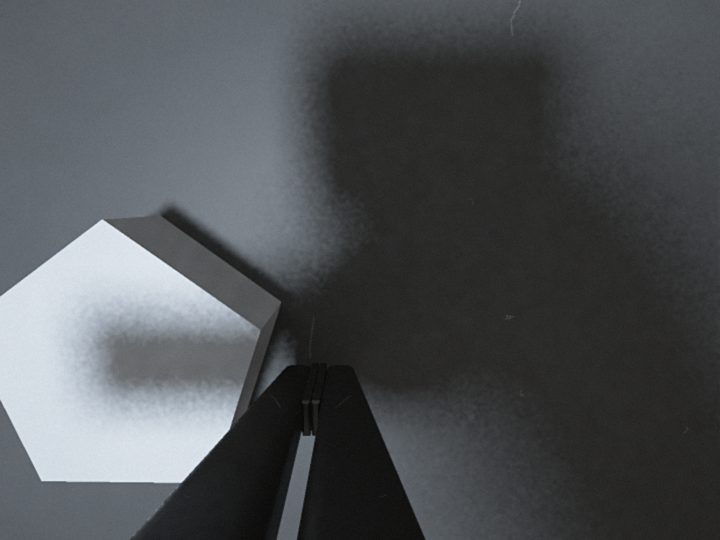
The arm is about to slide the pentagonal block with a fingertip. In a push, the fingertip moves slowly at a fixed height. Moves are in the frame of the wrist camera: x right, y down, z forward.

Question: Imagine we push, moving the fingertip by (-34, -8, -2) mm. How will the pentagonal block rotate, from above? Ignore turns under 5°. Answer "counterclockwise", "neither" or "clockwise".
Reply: neither

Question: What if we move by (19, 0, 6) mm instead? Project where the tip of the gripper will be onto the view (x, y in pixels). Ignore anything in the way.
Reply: (386, 371)

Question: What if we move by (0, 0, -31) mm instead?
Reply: (303, 419)

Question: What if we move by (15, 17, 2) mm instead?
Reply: (372, 432)

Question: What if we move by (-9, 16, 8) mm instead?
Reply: (292, 422)
